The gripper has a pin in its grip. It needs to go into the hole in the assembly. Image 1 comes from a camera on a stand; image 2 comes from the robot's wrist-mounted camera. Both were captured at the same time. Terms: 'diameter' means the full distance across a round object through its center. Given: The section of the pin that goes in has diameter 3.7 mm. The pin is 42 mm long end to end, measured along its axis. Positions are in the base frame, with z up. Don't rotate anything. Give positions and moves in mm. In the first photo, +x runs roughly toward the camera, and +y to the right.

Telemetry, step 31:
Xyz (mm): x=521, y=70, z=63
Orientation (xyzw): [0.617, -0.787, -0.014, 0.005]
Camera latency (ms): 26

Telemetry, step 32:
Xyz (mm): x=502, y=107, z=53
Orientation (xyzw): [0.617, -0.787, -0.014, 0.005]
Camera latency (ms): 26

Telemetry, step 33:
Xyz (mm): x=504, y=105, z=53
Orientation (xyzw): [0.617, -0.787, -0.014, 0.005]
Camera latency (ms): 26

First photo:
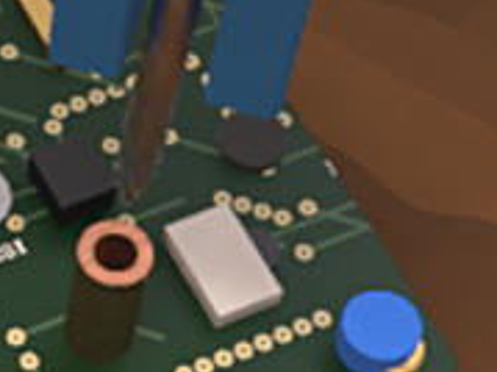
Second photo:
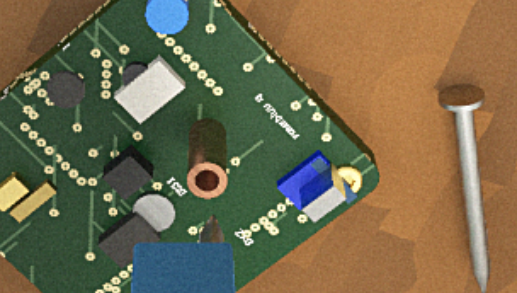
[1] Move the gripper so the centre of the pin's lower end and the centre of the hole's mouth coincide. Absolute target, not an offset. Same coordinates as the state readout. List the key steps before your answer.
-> Now at x=504, y=105, z=53
Move by x=-1, y=0, z=-11
x: 504 - 1 = 503
y: 105 + 0 = 105
z: 53 - 11 = 42
Answer: x=503, y=105, z=42
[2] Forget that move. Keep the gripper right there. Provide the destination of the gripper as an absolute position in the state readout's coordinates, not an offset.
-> x=504, y=105, z=53
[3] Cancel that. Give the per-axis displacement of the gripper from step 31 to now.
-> x=-17, y=35, z=-10
